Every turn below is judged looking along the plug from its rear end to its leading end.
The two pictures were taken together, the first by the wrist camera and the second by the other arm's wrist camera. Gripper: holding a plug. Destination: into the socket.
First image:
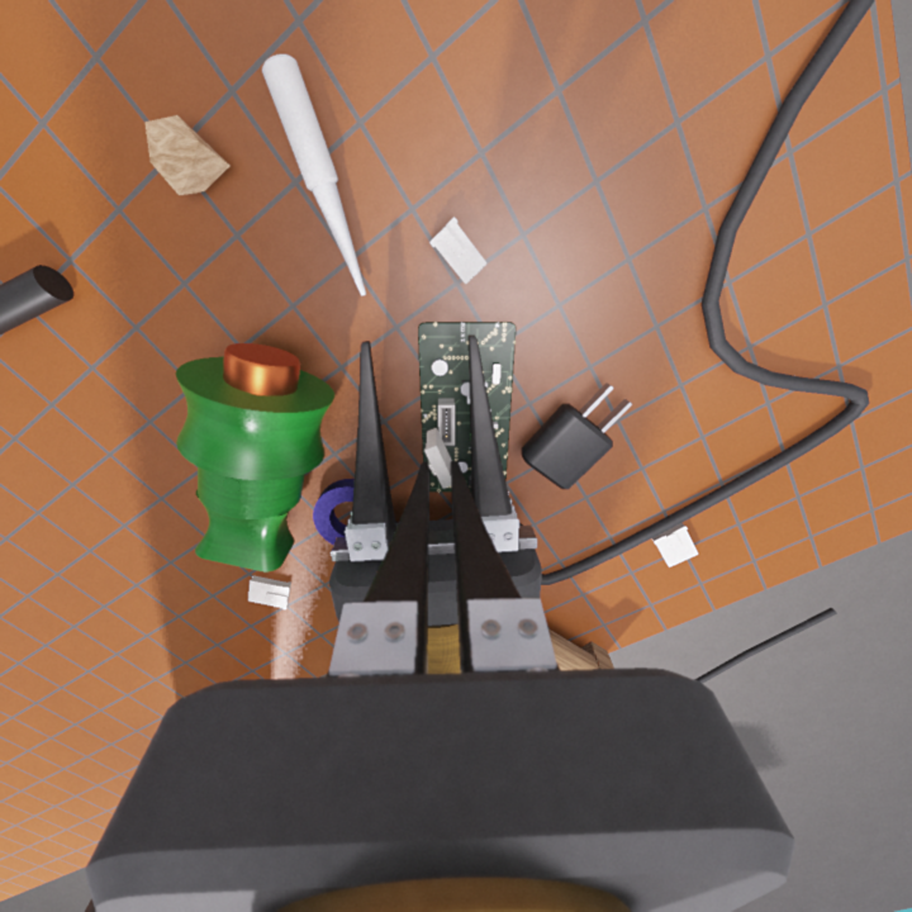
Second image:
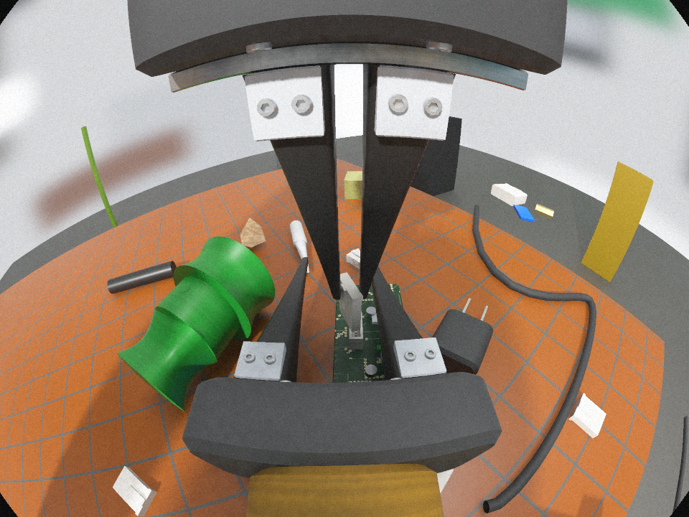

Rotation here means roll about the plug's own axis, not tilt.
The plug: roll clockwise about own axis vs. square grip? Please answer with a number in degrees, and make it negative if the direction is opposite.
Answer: -22
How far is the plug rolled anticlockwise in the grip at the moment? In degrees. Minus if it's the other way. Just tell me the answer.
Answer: 22
